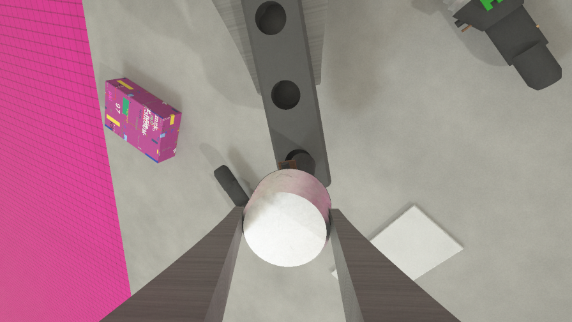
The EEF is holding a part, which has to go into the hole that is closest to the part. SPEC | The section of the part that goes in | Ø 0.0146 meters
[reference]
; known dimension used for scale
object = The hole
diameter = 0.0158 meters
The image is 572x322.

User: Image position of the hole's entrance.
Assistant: (298, 162)
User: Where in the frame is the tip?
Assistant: (303, 163)
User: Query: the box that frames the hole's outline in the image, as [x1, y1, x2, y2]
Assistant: [285, 149, 312, 175]
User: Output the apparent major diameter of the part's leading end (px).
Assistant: 19 px
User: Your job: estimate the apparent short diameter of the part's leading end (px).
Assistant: 18 px
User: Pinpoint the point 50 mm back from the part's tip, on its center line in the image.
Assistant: (292, 200)
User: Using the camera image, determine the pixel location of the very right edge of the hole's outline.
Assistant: (312, 163)
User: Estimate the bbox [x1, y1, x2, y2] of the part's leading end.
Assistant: [293, 154, 312, 172]
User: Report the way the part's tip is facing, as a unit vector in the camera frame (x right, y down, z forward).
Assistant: [0.15, -0.32, 0.94]
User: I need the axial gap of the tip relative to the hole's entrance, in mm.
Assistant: 1 mm
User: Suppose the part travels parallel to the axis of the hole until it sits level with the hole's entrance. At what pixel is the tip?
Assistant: (303, 163)
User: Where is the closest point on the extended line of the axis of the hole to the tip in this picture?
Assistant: (298, 162)
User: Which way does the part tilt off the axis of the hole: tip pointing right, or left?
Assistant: Right
